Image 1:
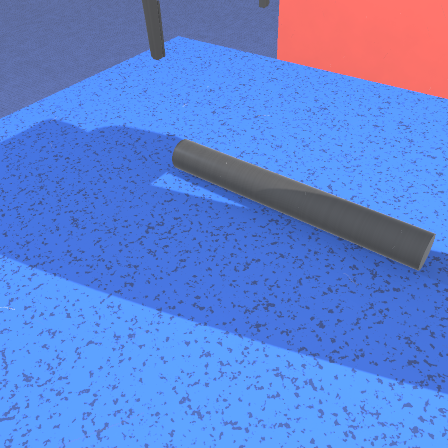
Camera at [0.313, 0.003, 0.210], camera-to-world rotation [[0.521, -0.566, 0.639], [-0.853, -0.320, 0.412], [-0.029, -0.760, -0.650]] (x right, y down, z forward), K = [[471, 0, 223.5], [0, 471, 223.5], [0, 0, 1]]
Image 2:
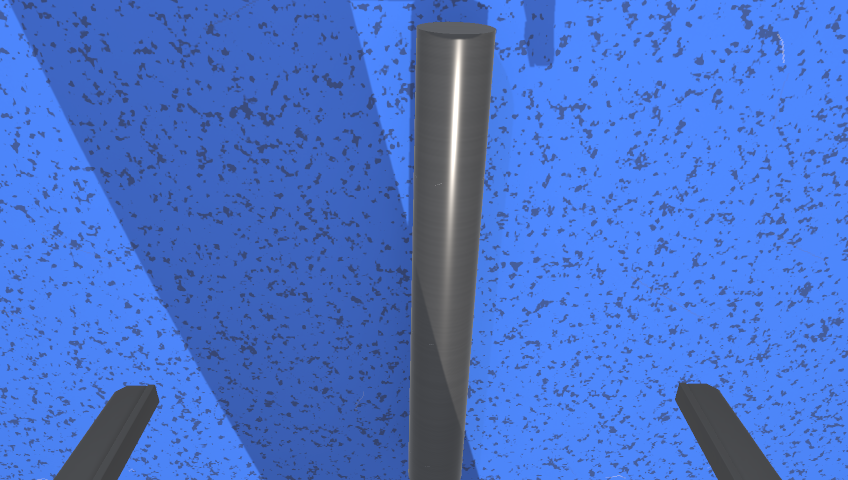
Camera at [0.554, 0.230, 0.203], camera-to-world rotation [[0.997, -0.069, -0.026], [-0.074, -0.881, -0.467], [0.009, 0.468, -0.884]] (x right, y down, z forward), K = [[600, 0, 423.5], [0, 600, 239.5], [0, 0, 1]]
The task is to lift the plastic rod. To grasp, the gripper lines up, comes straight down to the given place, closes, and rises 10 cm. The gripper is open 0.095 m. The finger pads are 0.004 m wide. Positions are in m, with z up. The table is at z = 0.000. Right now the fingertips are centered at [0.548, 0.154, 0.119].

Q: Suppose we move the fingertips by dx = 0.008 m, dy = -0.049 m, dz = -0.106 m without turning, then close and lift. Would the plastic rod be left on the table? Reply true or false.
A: false
